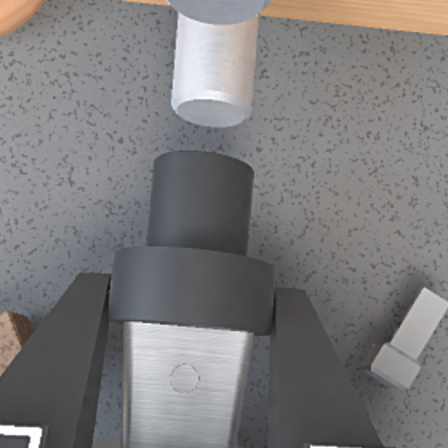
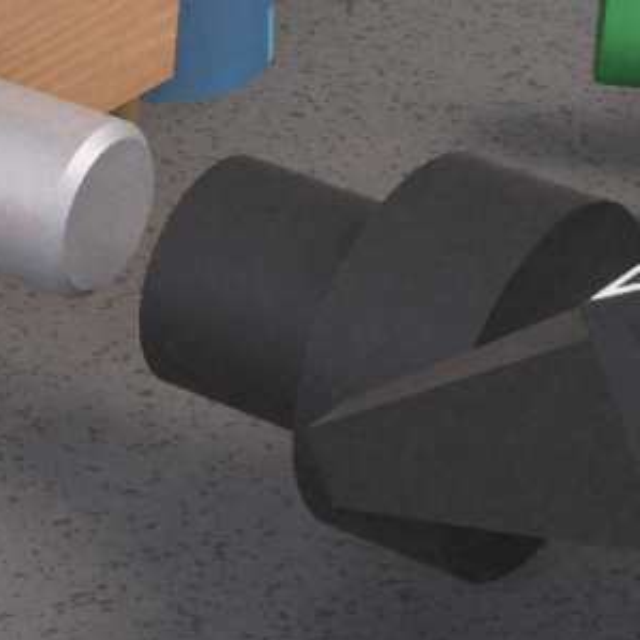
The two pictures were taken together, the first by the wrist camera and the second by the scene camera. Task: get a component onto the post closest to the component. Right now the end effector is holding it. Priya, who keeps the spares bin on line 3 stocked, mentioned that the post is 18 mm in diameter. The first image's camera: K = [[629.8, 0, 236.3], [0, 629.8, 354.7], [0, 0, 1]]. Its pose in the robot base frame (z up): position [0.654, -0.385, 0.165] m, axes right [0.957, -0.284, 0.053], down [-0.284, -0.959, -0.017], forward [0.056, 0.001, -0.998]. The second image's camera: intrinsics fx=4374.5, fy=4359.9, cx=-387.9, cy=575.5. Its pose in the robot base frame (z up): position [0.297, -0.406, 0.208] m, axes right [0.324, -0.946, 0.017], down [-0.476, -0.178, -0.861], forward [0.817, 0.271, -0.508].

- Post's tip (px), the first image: (210, 113)
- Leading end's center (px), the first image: (204, 167)
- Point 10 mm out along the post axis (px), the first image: (207, 158)
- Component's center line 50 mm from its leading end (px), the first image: (184, 388)
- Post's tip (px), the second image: (109, 214)
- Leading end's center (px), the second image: (206, 268)
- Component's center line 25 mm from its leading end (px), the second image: (434, 353)
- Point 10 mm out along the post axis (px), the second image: (196, 245)
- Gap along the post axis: 11.6 mm
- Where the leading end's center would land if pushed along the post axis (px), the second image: (104, 232)
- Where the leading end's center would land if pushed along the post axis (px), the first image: (208, 116)
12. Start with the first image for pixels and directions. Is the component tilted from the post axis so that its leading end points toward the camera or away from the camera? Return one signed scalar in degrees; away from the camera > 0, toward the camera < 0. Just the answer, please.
-1
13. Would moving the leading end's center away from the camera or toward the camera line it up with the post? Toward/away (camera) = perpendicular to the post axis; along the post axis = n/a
Toward
